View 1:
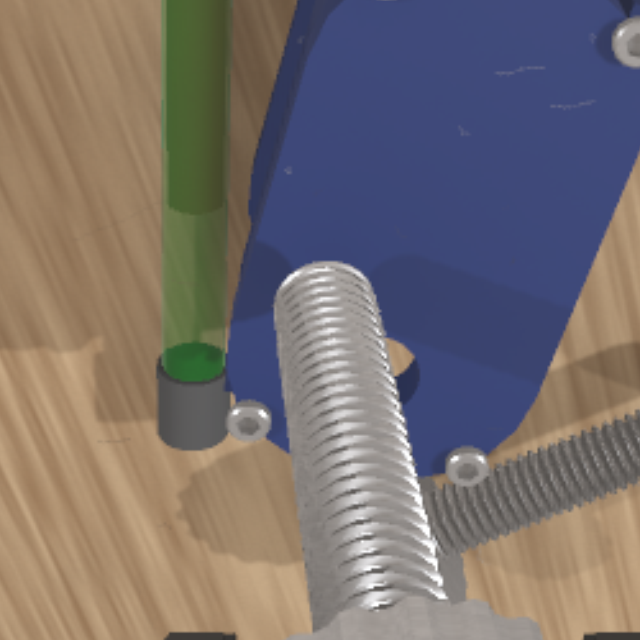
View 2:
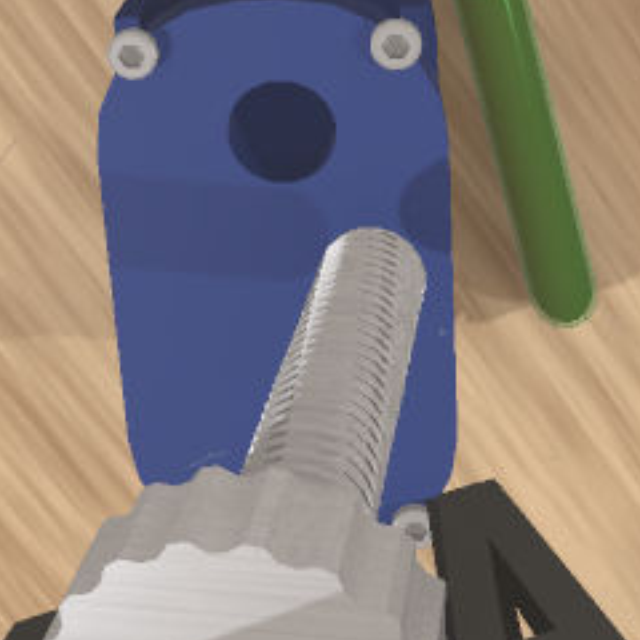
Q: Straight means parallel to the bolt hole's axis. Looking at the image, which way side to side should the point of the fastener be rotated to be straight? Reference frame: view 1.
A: Right
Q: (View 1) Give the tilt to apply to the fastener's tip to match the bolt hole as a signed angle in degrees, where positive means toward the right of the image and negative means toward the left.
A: +7°
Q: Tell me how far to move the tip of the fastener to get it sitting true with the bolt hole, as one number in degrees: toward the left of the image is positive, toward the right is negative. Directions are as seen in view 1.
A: -7°
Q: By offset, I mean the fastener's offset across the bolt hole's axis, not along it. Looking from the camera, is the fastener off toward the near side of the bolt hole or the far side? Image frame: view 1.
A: Near side
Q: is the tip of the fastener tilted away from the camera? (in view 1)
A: no
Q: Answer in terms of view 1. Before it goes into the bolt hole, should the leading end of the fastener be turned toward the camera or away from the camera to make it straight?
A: away
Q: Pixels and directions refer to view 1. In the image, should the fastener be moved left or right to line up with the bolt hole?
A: Right
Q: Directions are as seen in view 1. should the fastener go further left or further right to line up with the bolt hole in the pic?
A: further right
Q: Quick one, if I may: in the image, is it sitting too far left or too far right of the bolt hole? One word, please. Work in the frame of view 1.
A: left
